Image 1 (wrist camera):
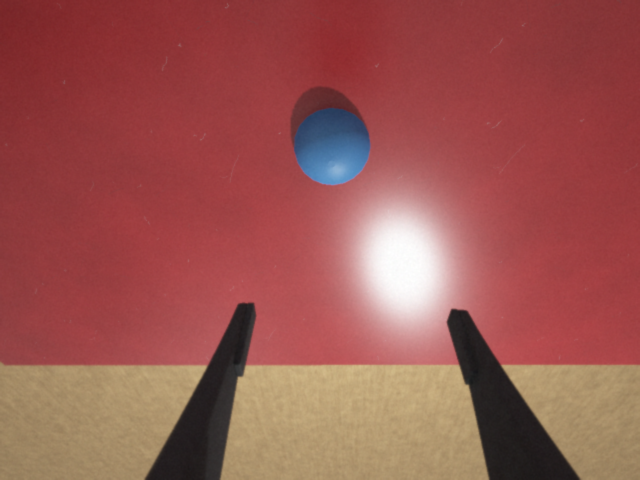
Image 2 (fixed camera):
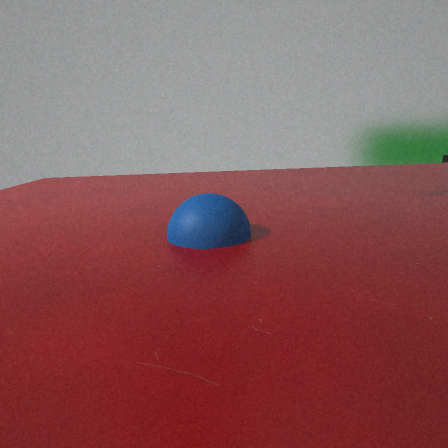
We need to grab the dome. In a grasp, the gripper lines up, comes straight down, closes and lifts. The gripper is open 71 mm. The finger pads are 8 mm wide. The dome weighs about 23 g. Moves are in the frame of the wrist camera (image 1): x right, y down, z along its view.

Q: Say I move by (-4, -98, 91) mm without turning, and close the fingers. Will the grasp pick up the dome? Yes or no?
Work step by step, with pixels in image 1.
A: Open fingertips: (275, 124) and (389, 126)
Their height above the table: 18 mm
Way in: clear.
The fingers overlap it by 2 mm from their tips.
They meet a corner or a slope.
That's too steep for friction to hold.
Answer: No
